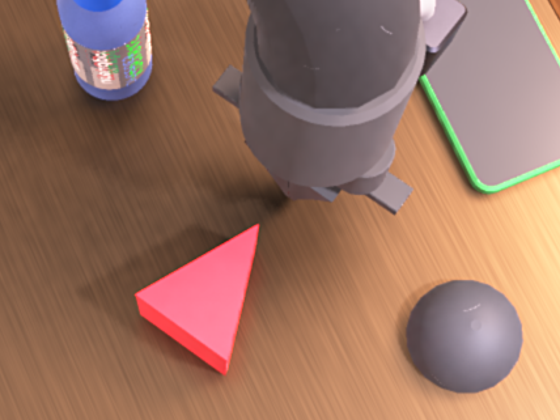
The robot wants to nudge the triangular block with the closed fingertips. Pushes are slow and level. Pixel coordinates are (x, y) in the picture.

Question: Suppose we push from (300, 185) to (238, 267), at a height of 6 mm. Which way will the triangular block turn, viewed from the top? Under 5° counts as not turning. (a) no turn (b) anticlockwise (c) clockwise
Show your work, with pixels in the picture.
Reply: In the picture, it goes mostly down.
The center of mass is at (207, 302). Projected to the push's height, it's at (207, 310).
The push's line passes through the center of mass.
Pushing down, through the center of mass, slides it with almost no turn.
Answer: a
